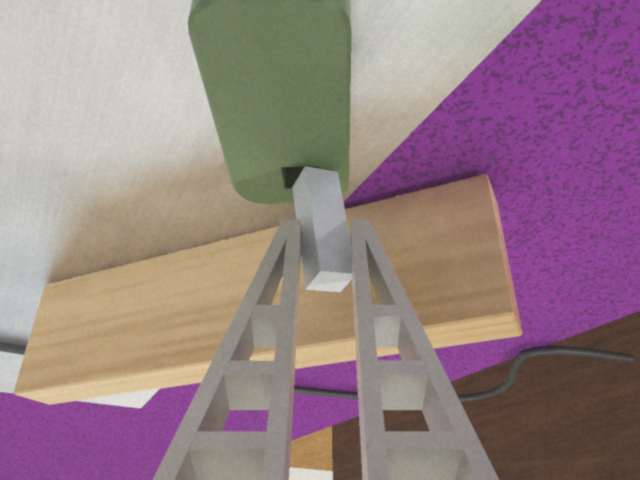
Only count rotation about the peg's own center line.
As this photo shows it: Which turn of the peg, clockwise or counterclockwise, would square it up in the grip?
Counterclockwise

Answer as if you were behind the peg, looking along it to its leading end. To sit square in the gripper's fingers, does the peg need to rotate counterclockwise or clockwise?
Counterclockwise

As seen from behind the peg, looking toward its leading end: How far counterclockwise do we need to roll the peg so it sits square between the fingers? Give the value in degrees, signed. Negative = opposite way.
23
